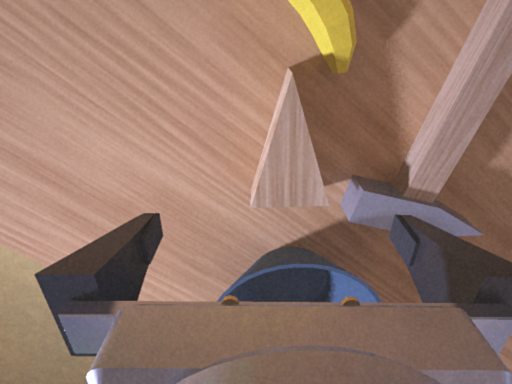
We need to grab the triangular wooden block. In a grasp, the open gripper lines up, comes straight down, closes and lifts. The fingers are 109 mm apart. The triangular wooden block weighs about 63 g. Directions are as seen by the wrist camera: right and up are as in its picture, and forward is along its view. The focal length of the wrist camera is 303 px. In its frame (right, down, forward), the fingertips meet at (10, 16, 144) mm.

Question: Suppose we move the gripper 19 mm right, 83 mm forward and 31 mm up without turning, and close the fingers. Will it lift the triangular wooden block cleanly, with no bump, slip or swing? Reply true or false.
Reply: false
